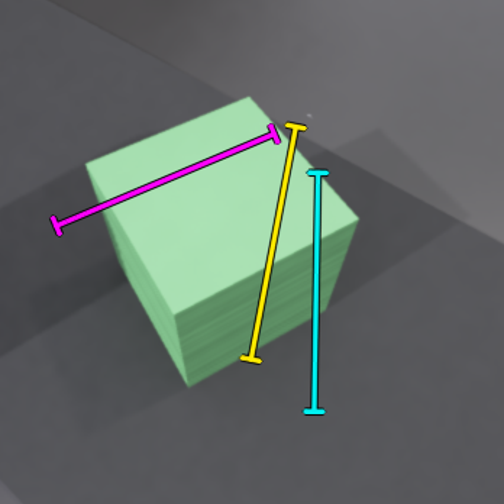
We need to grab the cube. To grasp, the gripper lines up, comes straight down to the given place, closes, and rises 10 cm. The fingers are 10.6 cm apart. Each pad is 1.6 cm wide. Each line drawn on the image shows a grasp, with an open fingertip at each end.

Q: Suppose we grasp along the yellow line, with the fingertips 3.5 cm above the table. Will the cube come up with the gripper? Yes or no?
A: No
